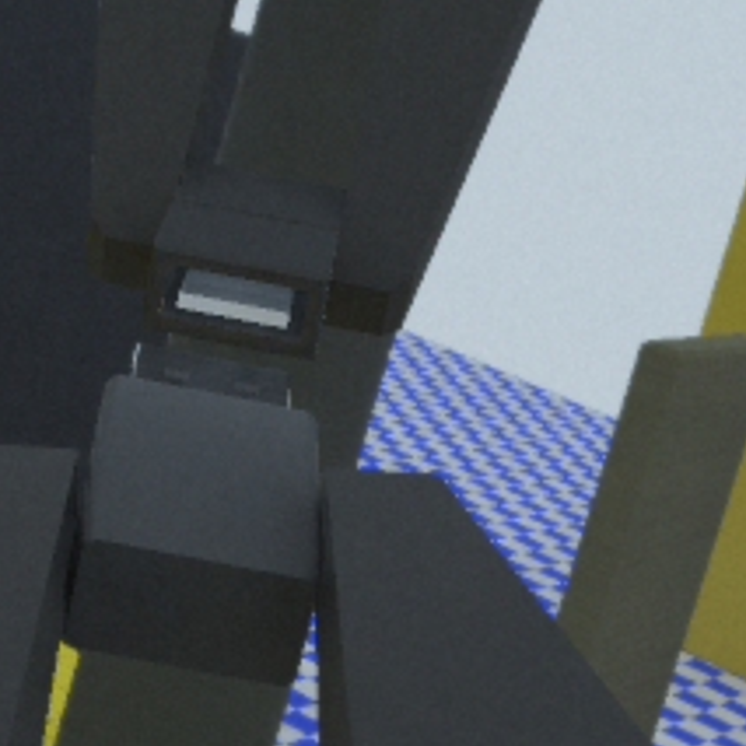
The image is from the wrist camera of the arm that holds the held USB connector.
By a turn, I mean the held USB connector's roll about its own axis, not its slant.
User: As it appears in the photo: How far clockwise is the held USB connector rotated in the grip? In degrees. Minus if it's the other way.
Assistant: 7
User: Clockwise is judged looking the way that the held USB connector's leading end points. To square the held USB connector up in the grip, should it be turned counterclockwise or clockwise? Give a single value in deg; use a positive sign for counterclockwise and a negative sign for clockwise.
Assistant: 7
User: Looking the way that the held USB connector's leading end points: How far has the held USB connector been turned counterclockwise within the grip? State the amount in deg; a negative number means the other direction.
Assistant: -7
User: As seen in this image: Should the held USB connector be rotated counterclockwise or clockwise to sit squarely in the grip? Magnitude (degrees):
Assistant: counterclockwise, 7 degrees
